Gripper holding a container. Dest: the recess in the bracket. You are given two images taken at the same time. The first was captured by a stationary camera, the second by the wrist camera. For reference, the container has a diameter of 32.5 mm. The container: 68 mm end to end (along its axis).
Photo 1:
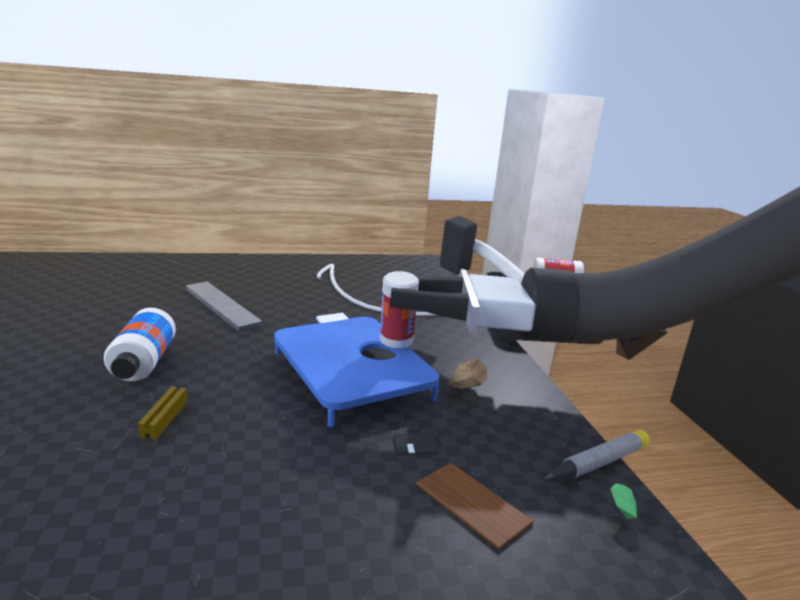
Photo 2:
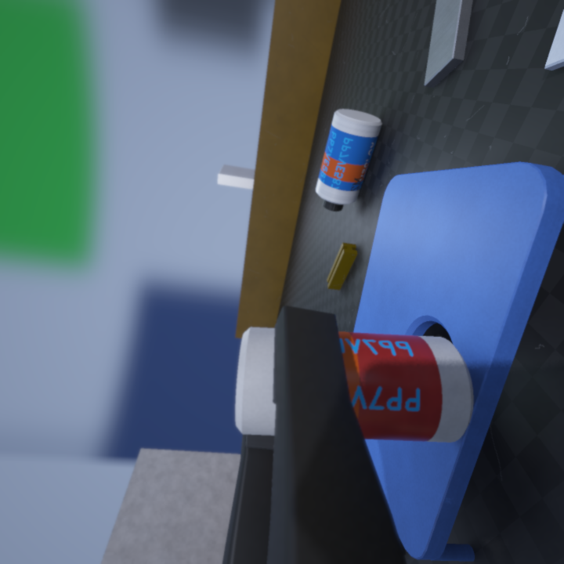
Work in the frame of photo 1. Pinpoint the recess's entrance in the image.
[378, 350]
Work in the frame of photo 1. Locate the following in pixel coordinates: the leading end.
[396, 340]
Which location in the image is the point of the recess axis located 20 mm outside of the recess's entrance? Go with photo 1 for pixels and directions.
[380, 331]
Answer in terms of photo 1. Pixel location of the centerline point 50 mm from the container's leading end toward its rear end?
[399, 295]
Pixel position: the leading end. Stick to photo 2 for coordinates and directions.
[446, 387]
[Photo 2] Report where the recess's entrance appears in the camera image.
[424, 365]
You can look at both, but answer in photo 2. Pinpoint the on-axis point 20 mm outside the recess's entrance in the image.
[376, 360]
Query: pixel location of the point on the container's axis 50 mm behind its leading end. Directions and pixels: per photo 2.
[295, 380]
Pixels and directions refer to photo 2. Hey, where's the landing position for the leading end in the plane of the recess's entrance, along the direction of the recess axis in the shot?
[458, 388]
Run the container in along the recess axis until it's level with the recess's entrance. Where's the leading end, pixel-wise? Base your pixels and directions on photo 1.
[396, 344]
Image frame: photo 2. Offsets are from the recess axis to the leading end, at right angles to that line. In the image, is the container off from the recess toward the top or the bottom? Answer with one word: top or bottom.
bottom
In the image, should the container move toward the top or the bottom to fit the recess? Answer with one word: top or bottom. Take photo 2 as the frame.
top
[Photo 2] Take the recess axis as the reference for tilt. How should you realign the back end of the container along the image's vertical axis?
Tilt it up
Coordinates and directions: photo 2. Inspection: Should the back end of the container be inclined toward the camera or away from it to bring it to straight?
The back end should be inclined 6° toward the camera.
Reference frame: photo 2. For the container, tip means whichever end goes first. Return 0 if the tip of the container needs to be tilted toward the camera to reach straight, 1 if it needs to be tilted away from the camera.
1
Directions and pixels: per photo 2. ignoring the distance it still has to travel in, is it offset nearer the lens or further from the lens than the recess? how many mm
nearer the lens, 20 mm
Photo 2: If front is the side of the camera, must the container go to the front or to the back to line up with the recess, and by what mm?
To the back, 20 mm.
